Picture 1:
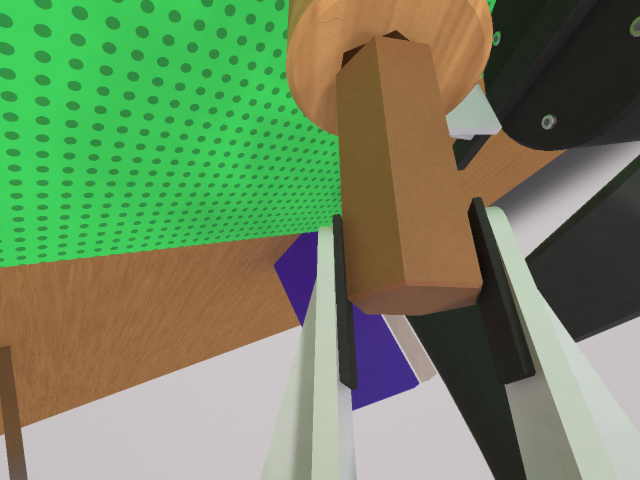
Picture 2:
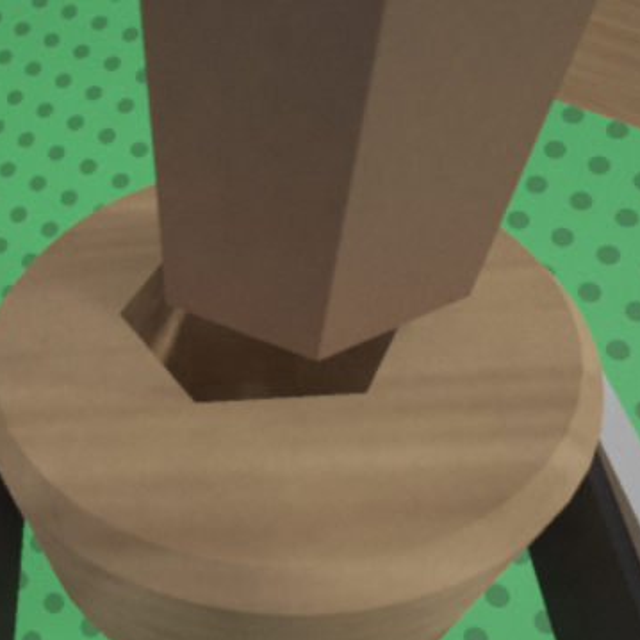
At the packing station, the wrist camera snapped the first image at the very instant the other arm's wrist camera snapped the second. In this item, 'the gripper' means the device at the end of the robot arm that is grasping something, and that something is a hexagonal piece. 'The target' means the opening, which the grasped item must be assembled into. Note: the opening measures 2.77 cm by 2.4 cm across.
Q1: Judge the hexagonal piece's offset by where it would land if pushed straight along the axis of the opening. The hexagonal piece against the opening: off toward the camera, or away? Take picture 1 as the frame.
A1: toward the camera
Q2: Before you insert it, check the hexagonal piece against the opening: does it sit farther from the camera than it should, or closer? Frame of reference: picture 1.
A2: Closer
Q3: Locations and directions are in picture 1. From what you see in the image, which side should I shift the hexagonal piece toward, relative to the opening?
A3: The left
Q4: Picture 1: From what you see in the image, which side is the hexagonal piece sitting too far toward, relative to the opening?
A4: The right
